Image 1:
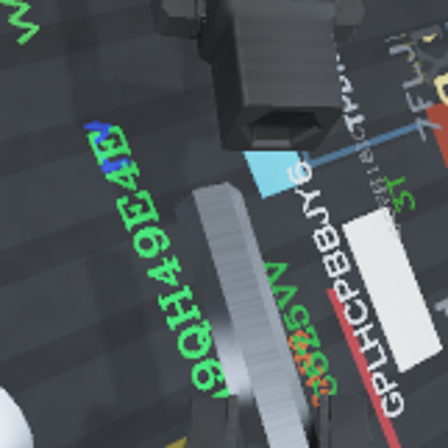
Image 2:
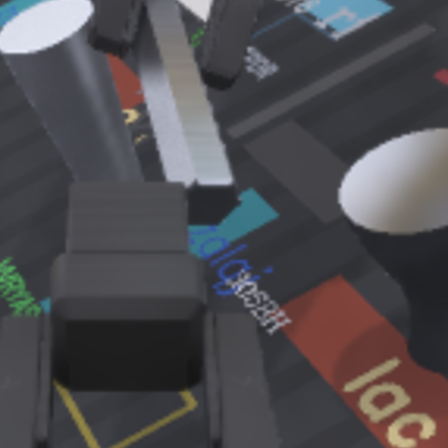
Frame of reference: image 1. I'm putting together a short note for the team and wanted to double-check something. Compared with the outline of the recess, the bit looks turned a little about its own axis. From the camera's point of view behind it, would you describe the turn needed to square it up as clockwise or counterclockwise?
Clockwise

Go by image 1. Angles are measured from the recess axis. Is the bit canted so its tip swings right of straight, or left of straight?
Left

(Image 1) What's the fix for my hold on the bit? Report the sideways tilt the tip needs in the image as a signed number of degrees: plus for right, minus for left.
9°

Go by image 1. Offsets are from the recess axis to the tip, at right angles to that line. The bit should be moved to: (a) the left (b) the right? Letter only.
b

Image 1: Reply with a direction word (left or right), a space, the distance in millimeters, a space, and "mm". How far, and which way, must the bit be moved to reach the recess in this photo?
right 11.9 mm

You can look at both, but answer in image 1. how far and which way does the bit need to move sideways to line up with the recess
11.9 mm right
